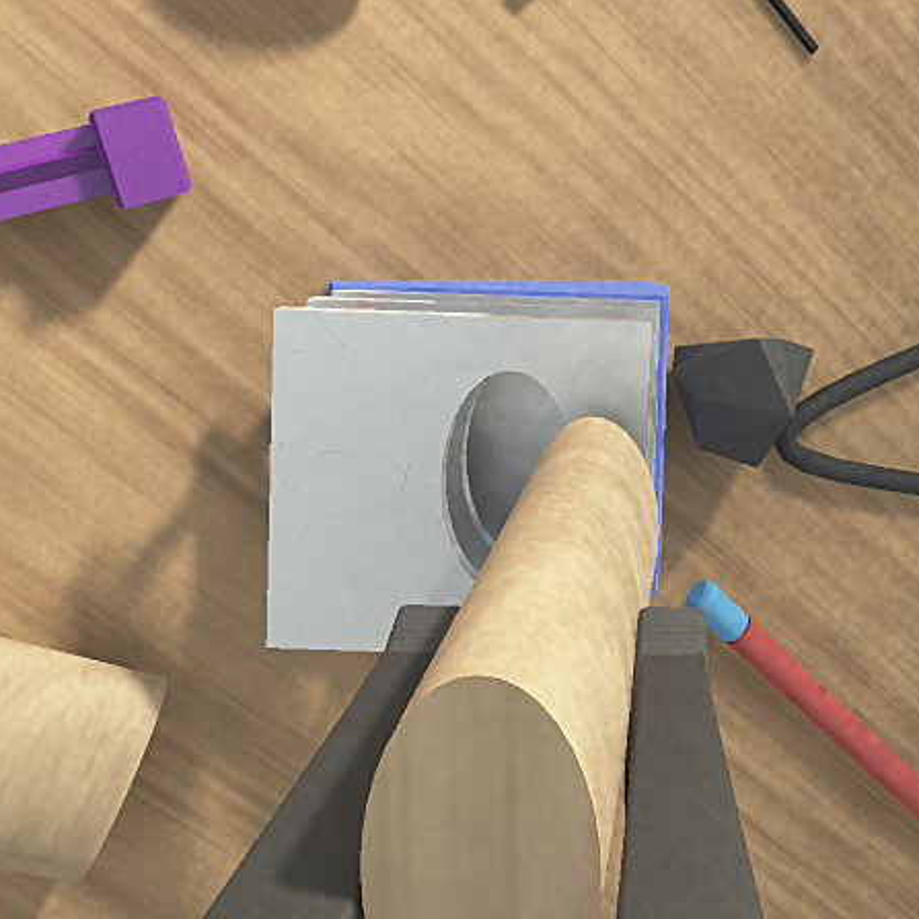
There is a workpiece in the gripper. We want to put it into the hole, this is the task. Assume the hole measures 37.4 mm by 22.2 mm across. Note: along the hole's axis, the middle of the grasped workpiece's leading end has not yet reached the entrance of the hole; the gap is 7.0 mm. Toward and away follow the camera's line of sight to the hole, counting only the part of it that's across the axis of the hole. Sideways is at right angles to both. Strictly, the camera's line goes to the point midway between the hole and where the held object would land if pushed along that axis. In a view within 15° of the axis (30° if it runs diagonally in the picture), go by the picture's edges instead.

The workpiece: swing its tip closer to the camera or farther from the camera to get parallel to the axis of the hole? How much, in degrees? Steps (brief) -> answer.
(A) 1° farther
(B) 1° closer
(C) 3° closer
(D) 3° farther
Tip at (592, 528)
50 mm back along its center line: (545, 673)
If it were straight, that would be at (549, 652)
The difference has a component of 21.2 px farther from the camera
At about 8.33 px/mm, that's 21.2 / 8.33 = 2.5 mm
Its tail end leans asin(2.5 / 50) = 3° that way, so its tip points closer to the camera
=> D
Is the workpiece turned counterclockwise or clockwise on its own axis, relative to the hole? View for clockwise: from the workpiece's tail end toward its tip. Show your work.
Across its tip, its midline runs from (527, 527) to (658, 528)
Matched to the hole, that would run from (527, 525) to (658, 530)
So it's rolled about 2° counterclockwise
=> counterclockwise
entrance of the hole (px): (507, 482)
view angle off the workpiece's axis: 20°
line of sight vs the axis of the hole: 17°
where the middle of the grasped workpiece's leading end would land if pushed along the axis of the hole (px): (596, 515)
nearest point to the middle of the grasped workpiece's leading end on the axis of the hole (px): (500, 494)
